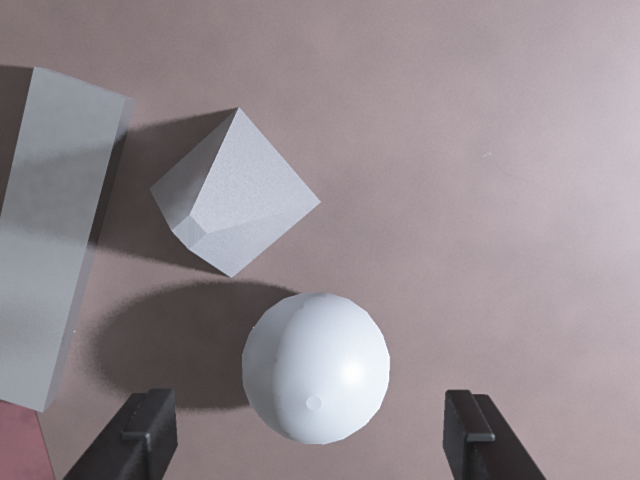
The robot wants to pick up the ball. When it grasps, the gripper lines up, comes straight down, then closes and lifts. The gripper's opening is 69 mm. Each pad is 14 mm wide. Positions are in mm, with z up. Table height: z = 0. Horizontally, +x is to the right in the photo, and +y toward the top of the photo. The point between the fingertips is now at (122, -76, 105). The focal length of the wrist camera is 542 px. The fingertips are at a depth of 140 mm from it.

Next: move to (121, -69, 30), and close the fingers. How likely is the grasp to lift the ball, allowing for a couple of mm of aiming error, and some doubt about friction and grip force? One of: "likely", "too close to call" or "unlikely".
too close to call

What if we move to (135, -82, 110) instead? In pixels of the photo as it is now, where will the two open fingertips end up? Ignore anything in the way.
(224, 453) and (499, 454)

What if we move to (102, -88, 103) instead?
(106, 455) and (365, 456)
